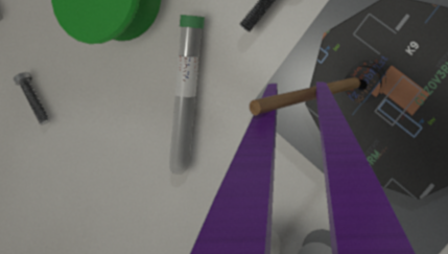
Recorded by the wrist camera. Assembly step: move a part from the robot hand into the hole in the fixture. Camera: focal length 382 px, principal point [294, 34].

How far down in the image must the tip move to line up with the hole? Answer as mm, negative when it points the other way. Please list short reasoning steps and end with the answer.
Tip at [354, 82], hole at [361, 84]
Gap along the axis ≈ 9.0 mm
Pushed straight in, it lands at [356, 81]
Its miss has a component of 3.5 px up in the image
Scale that way ≈ 2.0 px/mm
Offset = 3.5 / 2.0 = 1.8 mm
Answer: 1.8
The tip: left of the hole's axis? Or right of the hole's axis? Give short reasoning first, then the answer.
Tip at [354, 82], hole at [361, 84]
Gap along the axis ≈ 9.0 mm
Pushed straight in, it lands at [356, 81]
Its miss has a component of 4.9 px left
Scale that way ≈ 2.01 px/mm
Offset = 4.9 / 2.01 = 2.4 mm
Answer: left
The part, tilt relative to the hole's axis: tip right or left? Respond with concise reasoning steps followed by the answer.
Tip at [354, 82]
50 mm back along its center line: [292, 98]
If it were straight, that would be at [339, 94]
The difference has a component of 48.9 px left
At about 2.69 px/mm, that's 48.9 / 2.69 = 18.2 mm
Its rear end leans asin(18.2 / 50) = 21° that way, so its tip points right
Answer: right
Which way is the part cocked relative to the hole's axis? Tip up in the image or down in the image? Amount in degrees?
up, 3°
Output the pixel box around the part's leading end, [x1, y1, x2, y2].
[350, 77, 359, 88]
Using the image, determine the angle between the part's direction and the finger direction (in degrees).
43°
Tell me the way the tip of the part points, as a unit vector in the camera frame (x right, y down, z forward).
[0.59, -0.01, 0.80]
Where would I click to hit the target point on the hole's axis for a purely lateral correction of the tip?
[360, 86]
